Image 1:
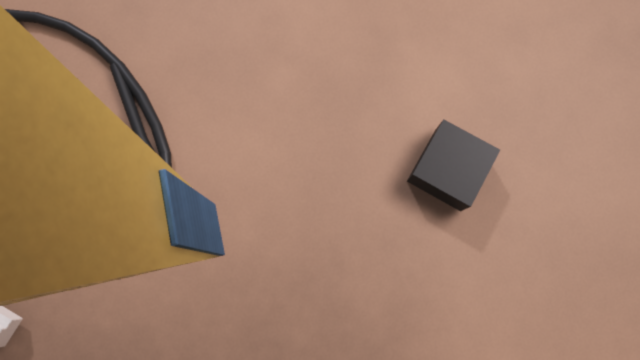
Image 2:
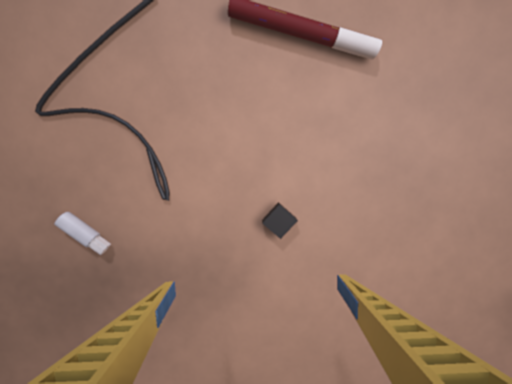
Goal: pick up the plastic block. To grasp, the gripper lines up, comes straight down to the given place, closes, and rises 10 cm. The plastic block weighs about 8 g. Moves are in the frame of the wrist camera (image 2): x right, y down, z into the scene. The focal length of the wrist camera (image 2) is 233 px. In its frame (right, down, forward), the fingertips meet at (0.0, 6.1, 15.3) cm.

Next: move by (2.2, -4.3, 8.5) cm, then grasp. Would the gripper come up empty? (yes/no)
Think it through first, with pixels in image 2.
Open fingertips: (225, 212) and (329, 208)
Their height above the table: 0.8 cm
Way in: clear.
The fingers overlap it by 0.6 cm from their tips.
They meet a corner or a slope.
That's too steep for friction to hold.
Answer: yes

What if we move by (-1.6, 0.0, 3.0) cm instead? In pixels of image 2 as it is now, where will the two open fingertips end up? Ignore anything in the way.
(168, 272) and (303, 267)

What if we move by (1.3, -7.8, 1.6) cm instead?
(200, 171) and (346, 166)

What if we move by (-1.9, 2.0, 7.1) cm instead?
(180, 278) and (291, 274)

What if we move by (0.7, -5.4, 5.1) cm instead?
(203, 202) and (324, 198)
